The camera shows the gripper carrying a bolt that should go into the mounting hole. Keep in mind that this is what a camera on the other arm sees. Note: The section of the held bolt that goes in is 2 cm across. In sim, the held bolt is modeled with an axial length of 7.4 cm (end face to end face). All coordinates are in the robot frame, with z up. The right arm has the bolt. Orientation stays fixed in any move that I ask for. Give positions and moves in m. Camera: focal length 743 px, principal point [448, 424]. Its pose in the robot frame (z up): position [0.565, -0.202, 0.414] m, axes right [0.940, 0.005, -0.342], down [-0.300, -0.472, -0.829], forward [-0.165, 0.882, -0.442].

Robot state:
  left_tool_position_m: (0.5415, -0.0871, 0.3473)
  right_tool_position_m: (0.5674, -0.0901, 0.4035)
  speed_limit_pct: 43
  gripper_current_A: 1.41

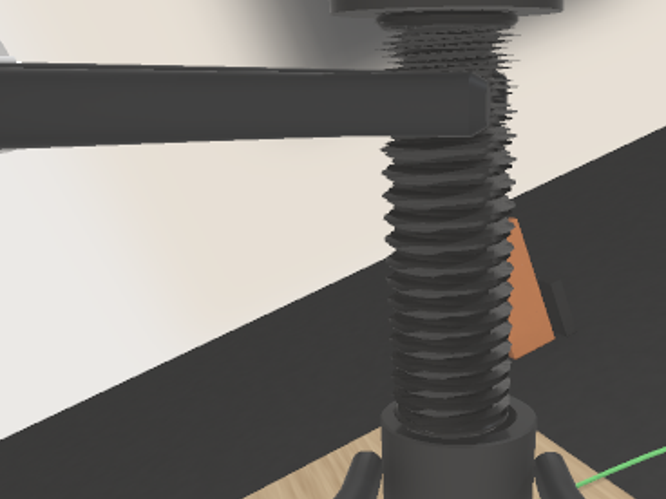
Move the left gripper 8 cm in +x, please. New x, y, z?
(0.6215, -0.0871, 0.3473)
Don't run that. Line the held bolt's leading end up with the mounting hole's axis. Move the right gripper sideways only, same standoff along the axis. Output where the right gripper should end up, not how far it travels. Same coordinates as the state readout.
(0.5683, -0.0838, 0.4025)
